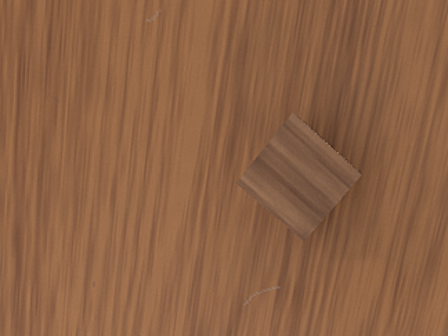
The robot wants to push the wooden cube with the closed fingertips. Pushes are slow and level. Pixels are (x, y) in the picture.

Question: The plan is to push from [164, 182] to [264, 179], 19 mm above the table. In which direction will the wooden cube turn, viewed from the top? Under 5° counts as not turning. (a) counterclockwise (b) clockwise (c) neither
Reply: c
